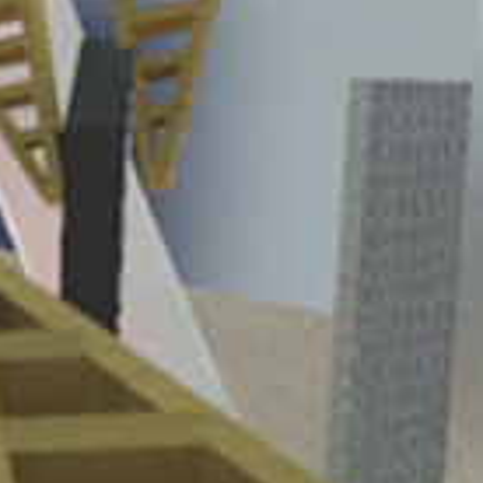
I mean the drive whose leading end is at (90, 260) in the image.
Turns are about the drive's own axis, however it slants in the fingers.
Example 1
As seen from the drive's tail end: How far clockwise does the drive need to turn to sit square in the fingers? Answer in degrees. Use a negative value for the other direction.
+14

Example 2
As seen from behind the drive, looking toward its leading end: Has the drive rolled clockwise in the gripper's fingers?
no

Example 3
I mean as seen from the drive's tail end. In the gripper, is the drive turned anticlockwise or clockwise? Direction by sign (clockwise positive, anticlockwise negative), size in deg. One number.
-14

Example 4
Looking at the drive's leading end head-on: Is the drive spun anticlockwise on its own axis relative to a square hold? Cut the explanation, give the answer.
no

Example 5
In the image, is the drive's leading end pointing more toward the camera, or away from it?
toward
